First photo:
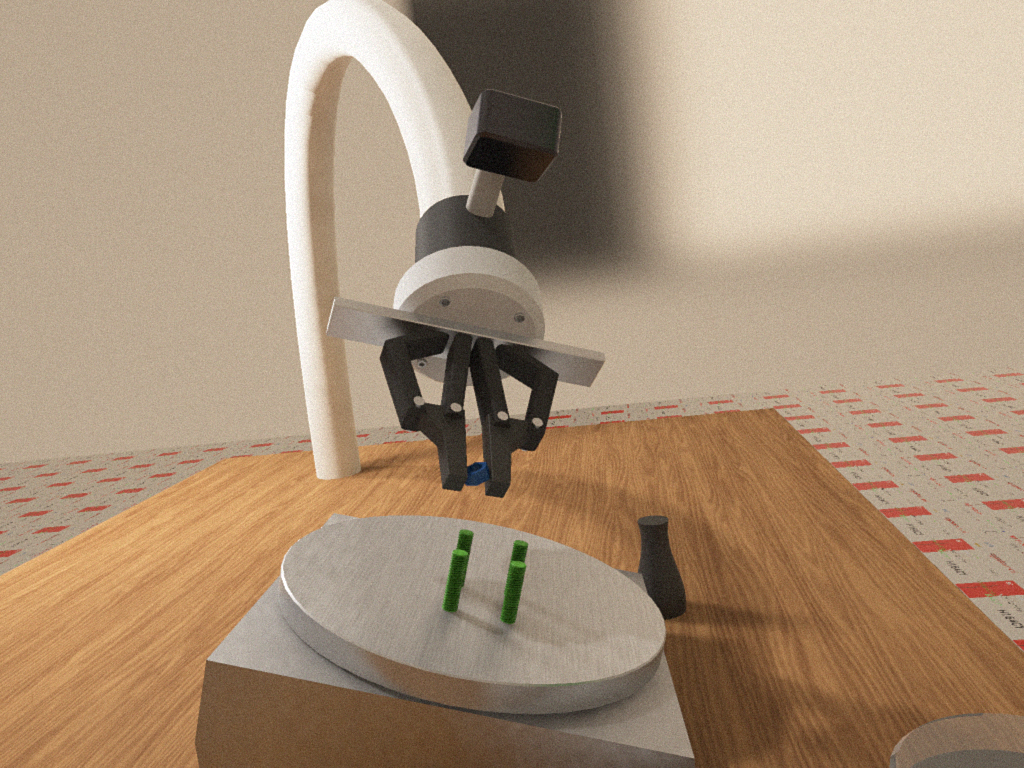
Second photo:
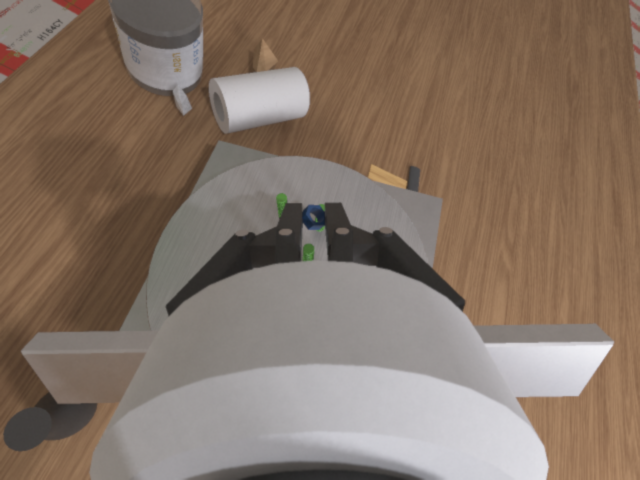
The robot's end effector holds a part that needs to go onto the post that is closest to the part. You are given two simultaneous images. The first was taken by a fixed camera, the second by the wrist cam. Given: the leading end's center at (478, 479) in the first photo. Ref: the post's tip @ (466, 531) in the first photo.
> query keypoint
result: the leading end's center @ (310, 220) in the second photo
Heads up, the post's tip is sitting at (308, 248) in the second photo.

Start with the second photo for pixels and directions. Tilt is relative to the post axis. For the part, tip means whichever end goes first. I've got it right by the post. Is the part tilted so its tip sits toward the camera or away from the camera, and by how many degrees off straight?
Tip toward the camera, 5°
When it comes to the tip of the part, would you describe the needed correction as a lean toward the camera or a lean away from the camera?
Away
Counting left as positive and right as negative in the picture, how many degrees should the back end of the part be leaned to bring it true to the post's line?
30°
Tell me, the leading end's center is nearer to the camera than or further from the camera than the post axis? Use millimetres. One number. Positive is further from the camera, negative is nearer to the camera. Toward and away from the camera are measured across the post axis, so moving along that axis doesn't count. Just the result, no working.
4.1
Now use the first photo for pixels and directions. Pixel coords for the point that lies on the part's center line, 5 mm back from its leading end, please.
(474, 468)
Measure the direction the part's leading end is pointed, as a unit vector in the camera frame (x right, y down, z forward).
[0.31, 0.90, 0.30]
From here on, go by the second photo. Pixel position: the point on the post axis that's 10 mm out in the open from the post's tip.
(309, 240)
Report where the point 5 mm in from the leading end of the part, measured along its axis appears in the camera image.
(316, 215)
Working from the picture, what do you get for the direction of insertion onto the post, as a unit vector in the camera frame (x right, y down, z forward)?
[-0.03, 0.40, 0.92]
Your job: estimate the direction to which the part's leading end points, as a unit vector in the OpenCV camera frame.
[-0.53, 0.38, 0.76]
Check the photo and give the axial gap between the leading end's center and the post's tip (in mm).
22.9
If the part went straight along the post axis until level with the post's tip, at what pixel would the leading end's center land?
(309, 240)
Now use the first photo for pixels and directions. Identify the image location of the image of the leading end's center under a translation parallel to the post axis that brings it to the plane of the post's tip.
(467, 535)
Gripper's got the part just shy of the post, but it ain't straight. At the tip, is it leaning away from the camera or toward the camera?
Away
